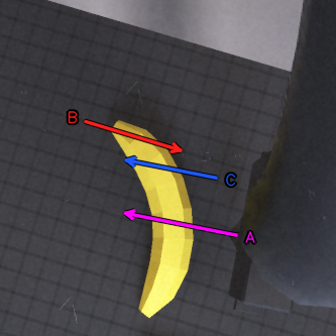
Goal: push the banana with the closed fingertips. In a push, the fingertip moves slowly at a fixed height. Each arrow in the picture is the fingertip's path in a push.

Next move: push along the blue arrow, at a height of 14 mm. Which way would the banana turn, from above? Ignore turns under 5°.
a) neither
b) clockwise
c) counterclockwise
c
